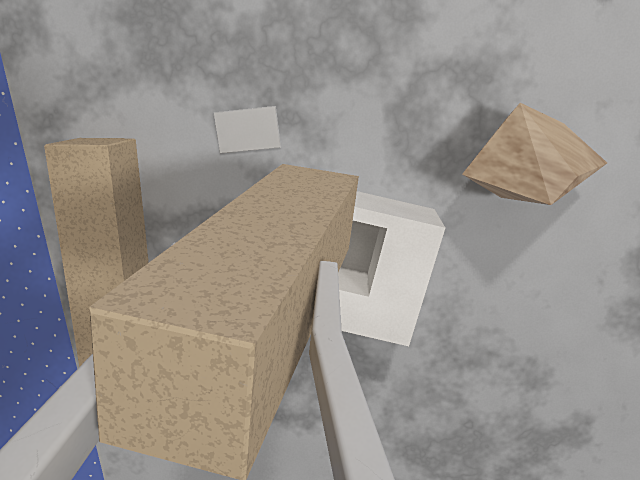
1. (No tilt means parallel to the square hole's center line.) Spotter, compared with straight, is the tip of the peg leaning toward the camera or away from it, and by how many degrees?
Toward the camera, 5°

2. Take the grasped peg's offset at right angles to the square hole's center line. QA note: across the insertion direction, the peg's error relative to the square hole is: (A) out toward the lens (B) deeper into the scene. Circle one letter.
A

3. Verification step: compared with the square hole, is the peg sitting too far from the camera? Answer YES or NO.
NO

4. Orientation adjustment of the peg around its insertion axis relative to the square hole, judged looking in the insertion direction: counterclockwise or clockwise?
clockwise

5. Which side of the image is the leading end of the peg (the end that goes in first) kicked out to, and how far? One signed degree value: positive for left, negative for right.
-7°

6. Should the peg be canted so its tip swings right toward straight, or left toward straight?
Left

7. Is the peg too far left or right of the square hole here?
left
